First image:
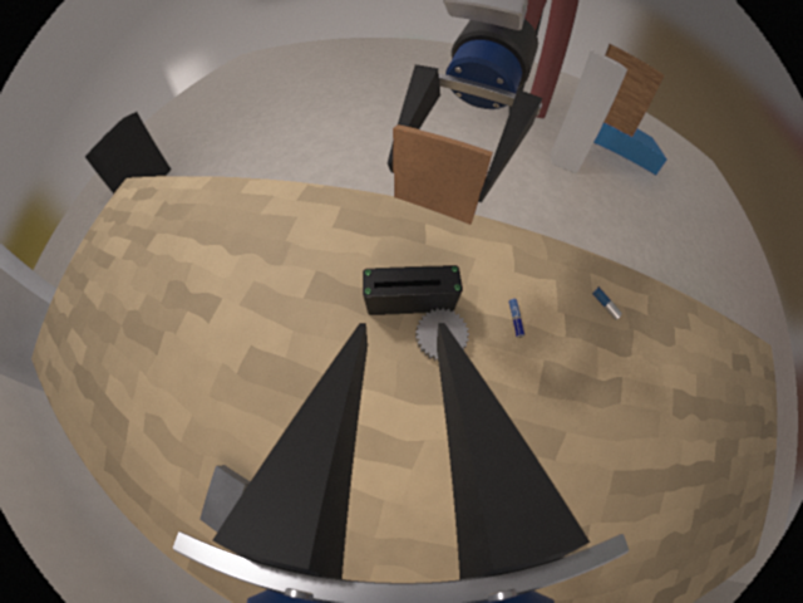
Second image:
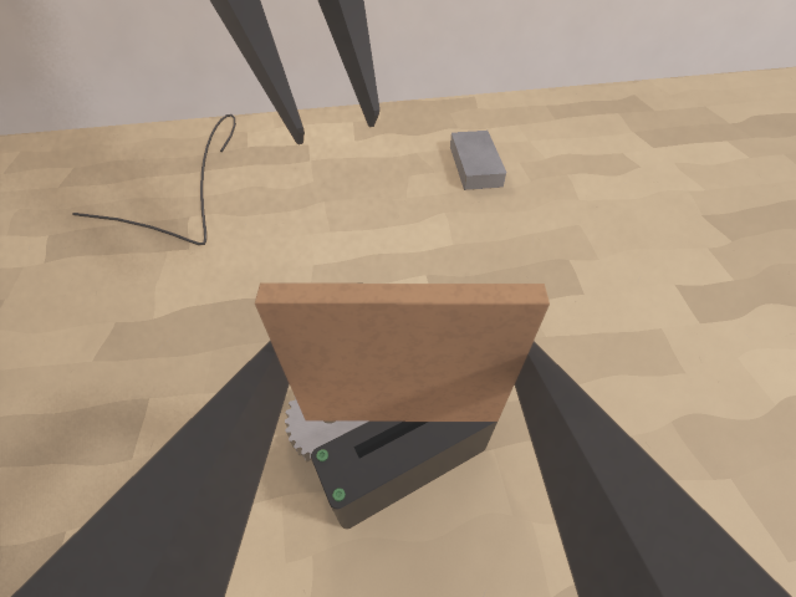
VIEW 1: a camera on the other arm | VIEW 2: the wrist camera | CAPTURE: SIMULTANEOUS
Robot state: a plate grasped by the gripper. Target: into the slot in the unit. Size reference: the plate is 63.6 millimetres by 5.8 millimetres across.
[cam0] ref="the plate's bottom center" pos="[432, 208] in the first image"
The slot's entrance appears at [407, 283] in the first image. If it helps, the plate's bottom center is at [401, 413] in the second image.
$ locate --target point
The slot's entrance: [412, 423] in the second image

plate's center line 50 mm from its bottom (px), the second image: [401, 328]
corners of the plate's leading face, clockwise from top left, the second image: [308, 404], [495, 405], [497, 421], [305, 421]
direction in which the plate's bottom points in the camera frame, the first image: [0.00, 0.43, 0.90]
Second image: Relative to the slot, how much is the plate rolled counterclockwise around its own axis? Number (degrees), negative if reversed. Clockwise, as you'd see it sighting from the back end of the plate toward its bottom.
-29
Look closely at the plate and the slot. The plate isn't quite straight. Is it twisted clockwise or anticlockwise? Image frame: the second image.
clockwise
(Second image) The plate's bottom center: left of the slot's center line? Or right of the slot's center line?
left
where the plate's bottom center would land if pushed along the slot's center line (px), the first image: [425, 263]
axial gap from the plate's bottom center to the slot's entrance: 78.1 mm
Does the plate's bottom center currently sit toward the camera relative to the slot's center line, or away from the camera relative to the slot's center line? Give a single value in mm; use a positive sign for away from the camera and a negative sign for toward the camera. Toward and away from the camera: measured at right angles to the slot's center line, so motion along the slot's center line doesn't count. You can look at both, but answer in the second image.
-28.9
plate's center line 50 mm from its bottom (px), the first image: [439, 155]
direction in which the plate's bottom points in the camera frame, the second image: [0.01, 0.62, 0.78]
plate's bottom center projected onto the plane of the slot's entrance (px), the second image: [401, 481]
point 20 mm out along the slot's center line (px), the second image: [413, 406]
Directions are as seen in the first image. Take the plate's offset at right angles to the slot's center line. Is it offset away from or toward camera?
Away
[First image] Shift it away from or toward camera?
Toward
